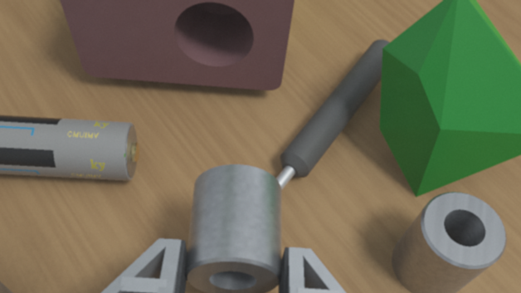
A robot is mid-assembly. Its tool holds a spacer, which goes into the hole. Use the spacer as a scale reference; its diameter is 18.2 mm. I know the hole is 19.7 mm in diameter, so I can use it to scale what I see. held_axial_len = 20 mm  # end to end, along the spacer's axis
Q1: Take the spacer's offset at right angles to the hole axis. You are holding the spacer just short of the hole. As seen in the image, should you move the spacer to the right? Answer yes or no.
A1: No
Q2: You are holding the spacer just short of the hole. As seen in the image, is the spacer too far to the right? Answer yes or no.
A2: Yes
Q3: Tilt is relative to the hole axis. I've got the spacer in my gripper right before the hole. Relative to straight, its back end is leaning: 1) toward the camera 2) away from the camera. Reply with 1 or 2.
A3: 1
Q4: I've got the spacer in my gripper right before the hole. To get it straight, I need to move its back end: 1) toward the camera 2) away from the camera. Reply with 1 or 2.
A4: 2
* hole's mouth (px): (214, 36)
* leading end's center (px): (237, 190)
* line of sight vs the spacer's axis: 57°
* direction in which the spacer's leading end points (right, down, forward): [0.03, -0.87, 0.49]
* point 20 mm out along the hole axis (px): (206, 98)
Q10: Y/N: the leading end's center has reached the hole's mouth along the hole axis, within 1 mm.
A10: no
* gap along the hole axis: 43.3 mm
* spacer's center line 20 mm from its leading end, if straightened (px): (231, 281)
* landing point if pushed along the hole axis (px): (248, 41)
